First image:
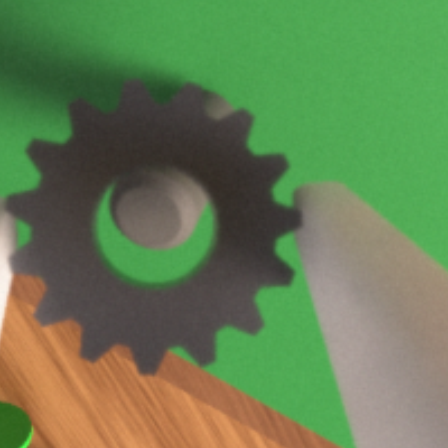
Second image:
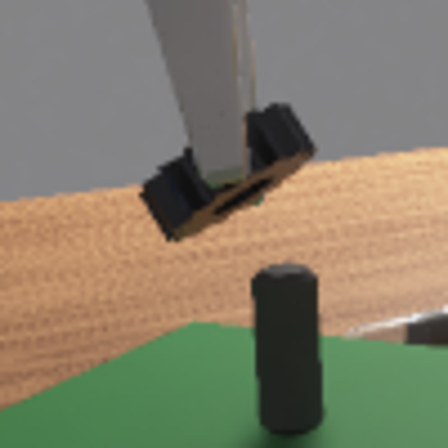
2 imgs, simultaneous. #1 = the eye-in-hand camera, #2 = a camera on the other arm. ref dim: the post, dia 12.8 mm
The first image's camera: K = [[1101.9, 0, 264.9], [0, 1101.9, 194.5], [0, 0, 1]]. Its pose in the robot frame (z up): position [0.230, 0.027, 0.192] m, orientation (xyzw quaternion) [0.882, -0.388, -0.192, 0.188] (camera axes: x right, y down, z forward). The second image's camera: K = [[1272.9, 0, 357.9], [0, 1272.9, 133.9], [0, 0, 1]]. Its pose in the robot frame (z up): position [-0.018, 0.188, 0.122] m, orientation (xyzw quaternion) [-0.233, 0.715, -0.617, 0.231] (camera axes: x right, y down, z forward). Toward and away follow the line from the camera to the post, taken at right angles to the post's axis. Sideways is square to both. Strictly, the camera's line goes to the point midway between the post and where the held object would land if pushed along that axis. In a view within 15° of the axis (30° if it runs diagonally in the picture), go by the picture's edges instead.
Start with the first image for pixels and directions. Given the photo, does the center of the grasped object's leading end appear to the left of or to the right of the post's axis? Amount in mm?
1.2 mm right
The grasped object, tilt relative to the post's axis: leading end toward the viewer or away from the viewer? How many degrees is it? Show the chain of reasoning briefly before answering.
Leading end at (155, 224)
10 mm back along its center line: (155, 226)
If it were straight, that would be at (131, 267)
The difference has a component of 38.9 px toward the viewer
At about 6.96 px/mm, that's 38.9 / 6.96 = 5.6 mm
Its rear end leans asin(5.6 / 10) = 34° that way, so its leading end points away from the viewer
=> 34° away
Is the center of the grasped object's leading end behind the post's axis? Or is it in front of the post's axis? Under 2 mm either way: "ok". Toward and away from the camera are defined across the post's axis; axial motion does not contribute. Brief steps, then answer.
The first image: leading end at (155, 224), post at (148, 217)
The second image: leading end at (243, 196), post at (283, 268)
Let g be the gap along the axis, d the offset away from the first image's camera, and s the offset to the right in the first image
s ≈ 1.2 mm
In the first image it looks 0.4 mm out along the axis: 0.57 g + 0.82 d - 0.01 s = 0.4
In the second image it looks 14.6 mm out along the axis: 0.97 g - 0.12 d + 0.2 s = 14.6
Solving: g = 13.7 mm, d = -9.0 mm
=> In front
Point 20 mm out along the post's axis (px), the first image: (103, 297)
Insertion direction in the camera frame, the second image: [0.04, 0.99, 0.13]
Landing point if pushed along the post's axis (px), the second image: (247, 264)
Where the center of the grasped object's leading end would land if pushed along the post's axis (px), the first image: (183, 173)
